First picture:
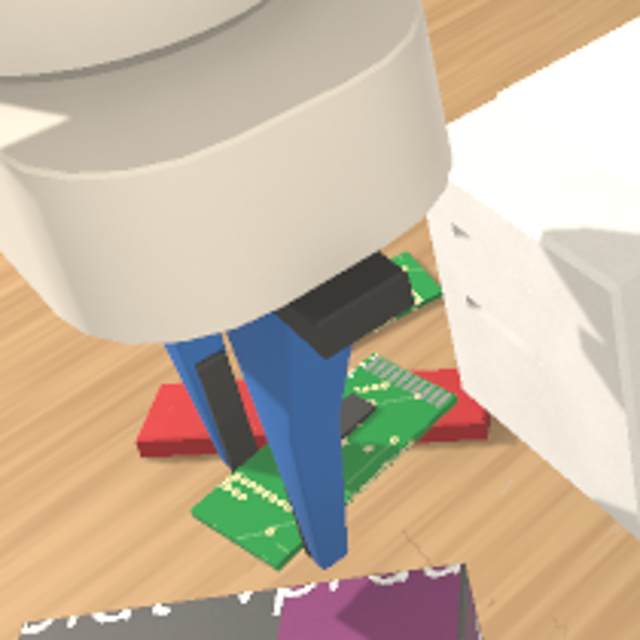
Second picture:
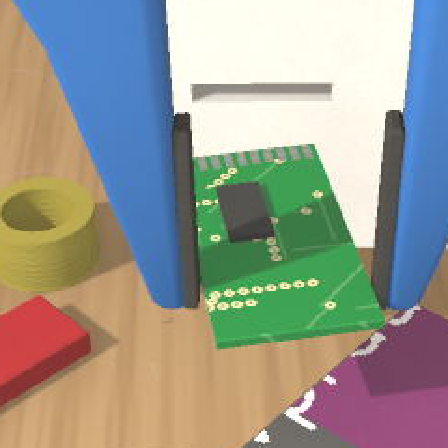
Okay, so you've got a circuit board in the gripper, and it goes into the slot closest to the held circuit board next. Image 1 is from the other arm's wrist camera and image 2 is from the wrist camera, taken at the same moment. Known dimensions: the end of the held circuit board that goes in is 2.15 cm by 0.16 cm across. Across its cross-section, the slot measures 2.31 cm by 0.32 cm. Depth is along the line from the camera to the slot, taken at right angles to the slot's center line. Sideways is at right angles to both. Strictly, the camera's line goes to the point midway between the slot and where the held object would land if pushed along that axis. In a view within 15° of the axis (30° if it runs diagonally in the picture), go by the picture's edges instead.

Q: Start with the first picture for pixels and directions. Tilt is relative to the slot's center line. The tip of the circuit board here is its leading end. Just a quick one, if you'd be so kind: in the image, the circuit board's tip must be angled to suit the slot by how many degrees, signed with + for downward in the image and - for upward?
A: +8°

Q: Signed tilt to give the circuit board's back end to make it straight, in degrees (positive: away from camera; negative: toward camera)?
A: +8°

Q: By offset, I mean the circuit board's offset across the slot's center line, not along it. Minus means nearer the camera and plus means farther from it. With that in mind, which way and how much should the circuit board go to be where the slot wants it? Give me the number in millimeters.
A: -1.6 mm

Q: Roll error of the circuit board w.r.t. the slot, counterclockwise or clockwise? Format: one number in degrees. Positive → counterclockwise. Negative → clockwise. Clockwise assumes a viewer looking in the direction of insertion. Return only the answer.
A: +1
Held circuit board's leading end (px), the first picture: [415, 376]
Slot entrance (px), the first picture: [502, 328]
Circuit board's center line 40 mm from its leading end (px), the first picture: [244, 530]
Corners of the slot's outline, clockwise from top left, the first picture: [465, 294], [538, 351], [540, 363], [468, 306]
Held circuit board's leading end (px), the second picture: [244, 155]
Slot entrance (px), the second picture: [261, 92]
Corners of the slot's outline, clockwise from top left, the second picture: [191, 83], [333, 83], [332, 101], [192, 101]
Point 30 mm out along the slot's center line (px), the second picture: [256, 198]
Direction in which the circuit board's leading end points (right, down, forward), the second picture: [-0.13, -0.70, 0.70]
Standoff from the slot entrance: 18.4 mm
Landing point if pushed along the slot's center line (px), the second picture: [248, 93]
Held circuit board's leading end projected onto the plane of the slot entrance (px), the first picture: [495, 323]

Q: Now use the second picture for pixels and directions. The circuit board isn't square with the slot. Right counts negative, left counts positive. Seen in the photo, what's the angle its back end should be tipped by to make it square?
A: 12°

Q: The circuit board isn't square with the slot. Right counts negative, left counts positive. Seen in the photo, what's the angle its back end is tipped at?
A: -12°

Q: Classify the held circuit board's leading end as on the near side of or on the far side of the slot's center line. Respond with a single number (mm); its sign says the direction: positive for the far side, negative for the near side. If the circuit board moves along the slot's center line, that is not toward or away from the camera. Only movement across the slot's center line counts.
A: +0.3
